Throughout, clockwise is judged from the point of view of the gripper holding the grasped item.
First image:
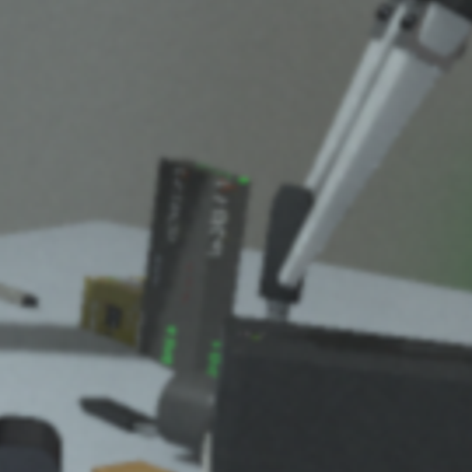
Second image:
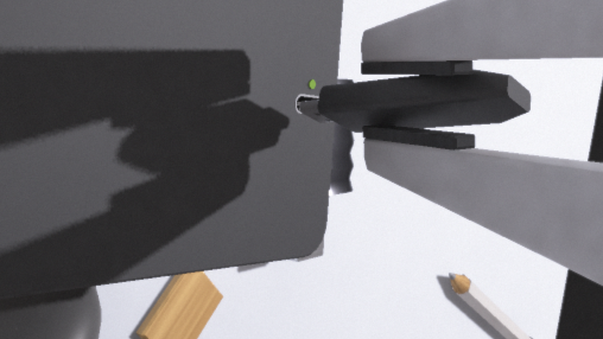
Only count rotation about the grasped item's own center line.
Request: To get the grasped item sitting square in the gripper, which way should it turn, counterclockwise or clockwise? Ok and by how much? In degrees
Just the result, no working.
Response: counterclockwise, 23°
